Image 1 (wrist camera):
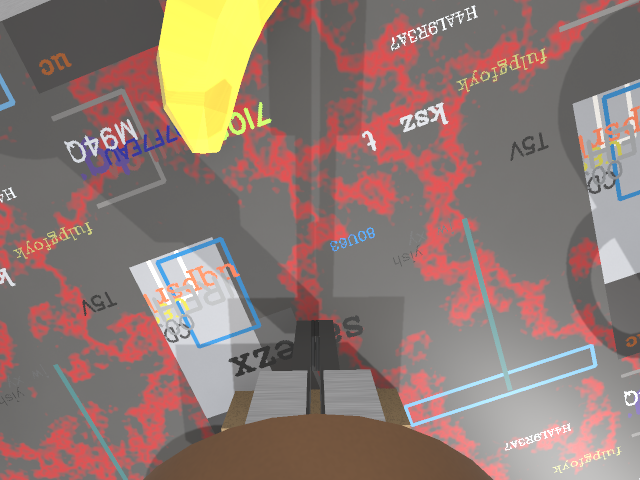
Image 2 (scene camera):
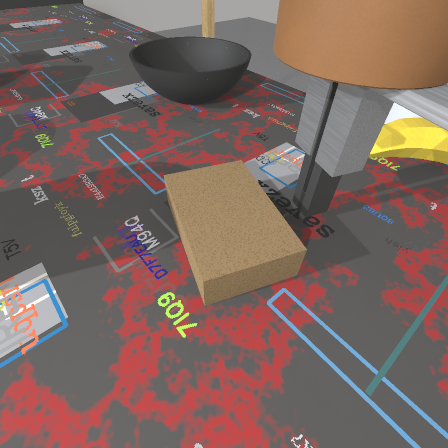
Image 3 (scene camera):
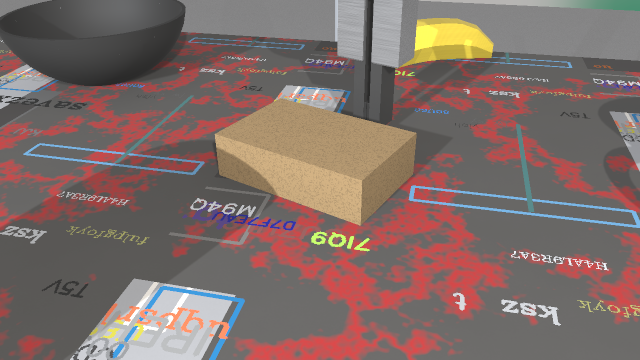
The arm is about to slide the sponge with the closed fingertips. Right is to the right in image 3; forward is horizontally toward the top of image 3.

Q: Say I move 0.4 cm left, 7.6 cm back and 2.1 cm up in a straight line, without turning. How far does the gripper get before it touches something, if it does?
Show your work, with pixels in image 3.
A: Path of the gripper's tip: (372, 122) to (377, 148)
Height above the table: 0.6 cm to 2.7 cm
After 3.4 cm, a finger hits the sponge at (364, 136).
Answer: About 3.4 cm
